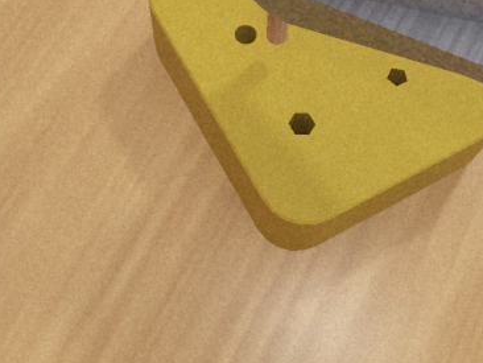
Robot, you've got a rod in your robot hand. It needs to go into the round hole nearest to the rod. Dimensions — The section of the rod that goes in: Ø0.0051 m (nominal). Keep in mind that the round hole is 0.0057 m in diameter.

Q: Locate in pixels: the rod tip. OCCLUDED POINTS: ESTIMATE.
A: (276, 38)
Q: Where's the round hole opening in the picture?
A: (245, 34)
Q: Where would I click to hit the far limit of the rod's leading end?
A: (277, 32)
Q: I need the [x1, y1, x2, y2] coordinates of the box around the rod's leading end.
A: [269, 32, 284, 43]
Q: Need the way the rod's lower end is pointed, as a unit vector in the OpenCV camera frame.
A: [0.01, 0.43, 0.90]
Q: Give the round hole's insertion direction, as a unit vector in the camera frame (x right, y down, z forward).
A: [-0.03, 0.35, 0.94]
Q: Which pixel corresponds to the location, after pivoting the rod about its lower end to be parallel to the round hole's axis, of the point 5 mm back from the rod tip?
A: (278, 26)
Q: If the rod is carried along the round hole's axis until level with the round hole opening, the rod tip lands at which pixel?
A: (274, 51)
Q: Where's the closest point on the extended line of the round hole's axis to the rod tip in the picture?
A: (246, 20)
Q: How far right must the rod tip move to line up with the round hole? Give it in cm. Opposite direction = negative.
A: -0.78
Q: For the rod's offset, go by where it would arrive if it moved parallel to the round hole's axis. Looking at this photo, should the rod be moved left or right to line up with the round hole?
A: It should be moved left.
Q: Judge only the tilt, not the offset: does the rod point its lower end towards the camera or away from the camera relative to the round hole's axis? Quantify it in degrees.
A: 5 deg towards
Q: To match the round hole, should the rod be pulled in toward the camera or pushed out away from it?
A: Pushed out
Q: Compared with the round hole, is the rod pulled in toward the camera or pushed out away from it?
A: Pulled in
